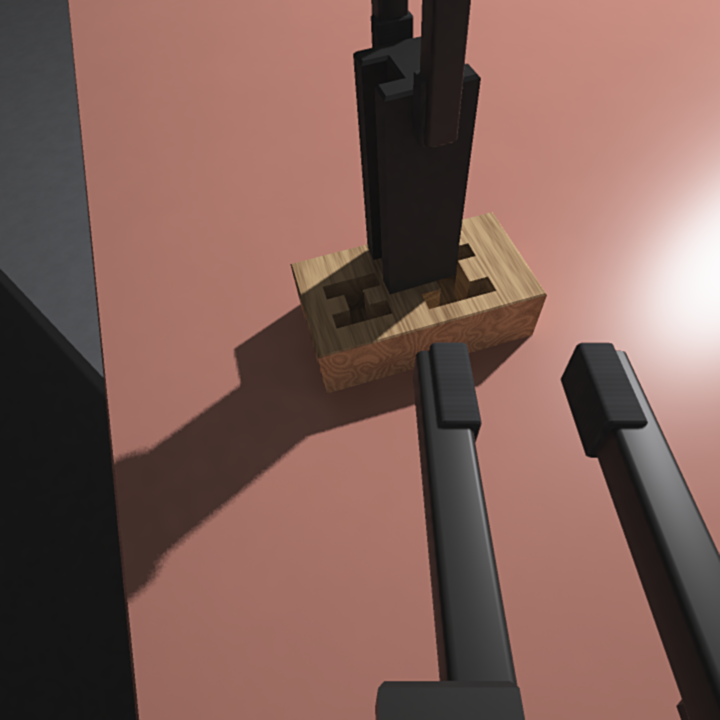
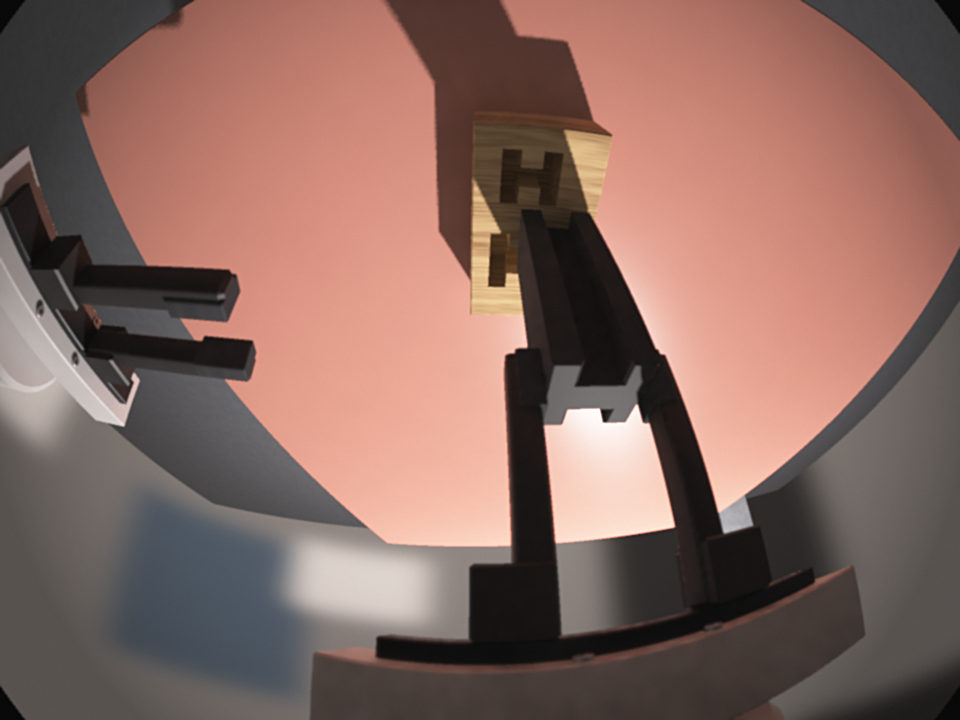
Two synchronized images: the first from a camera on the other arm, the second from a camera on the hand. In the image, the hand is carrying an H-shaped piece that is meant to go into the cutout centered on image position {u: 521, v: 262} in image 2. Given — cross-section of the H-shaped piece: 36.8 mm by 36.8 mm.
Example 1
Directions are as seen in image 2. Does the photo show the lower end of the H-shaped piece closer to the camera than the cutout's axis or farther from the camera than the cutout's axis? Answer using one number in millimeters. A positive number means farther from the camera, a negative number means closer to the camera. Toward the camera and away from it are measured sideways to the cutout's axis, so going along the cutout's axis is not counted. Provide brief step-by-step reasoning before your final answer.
Image 2: tip at [551, 239], cutout at [521, 262]
Image 1: tip at [410, 262], cutout at [449, 274]
Let g be the gap along the axis, d the offset away from image 2's camera, and s the offset to the right in image 2
s ≈ 19.8 mm
In image 2 it looks -10.5 mm out along the axis: 0.56 g + 0.83 d - 0.07 s = -10.5
In image 1 it looks -21.8 mm across the axis (right is positive): 0.71 d - 0.7 s = -21.8
Solving: g = 0.3 mm, d = -11.2 mm
Answer: -11.2

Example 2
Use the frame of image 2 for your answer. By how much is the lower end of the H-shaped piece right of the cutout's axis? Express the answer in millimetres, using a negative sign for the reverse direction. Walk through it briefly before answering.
Tip at [551, 239], cutout at [521, 262]
Gap along the axis ≈ 0.2 mm
Pushed straight in, it lands at [551, 239]
Its miss has a component of 35.0 px right
Scale that way ≈ 1.77 px/mm
Offset = 35.0 / 1.77 = 19.8 mm
Answer: +19.8

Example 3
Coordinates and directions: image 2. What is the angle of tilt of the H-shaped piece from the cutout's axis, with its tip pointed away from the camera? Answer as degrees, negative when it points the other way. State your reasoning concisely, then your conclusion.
Tip at [551, 239]
50 mm back along its center line: [568, 295]
If it were straight, that would be at [568, 295]
The difference has a component of 0.0 px farther from the camera
At about 1.72 px/mm, that's 0.0 / 1.72 = 0.0 mm
Its rear end leans asin(0.0 / 50) = 0° that way
Answer: 0
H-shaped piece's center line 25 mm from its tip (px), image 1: [410, 227]
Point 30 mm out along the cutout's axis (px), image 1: [454, 232]
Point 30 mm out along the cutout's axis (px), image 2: [526, 295]
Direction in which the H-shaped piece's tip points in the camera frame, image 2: [0.00, -0.75, 0.66]
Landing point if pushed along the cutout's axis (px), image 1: [410, 262]
